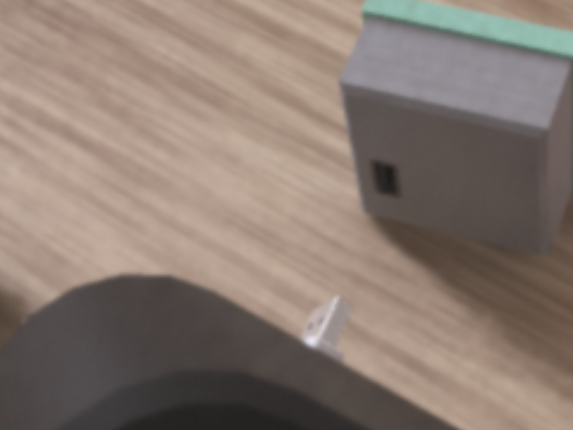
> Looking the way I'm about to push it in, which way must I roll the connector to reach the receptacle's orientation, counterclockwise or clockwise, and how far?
Counterclockwise, 37°.

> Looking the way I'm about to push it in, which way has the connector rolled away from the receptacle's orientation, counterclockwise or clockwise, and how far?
Clockwise, 37°.
